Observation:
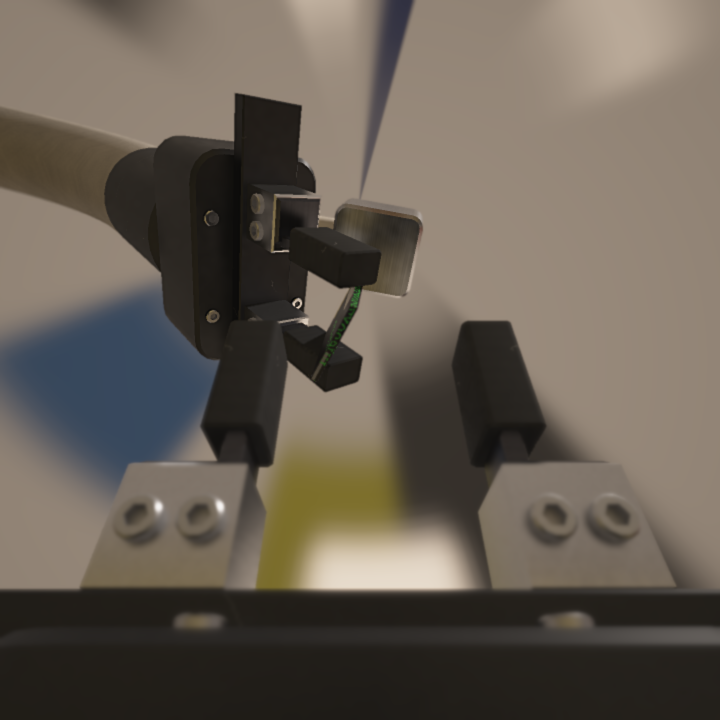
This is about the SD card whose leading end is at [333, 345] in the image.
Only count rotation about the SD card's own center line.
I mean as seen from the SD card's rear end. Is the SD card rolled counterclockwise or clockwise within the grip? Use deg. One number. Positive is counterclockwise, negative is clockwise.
19
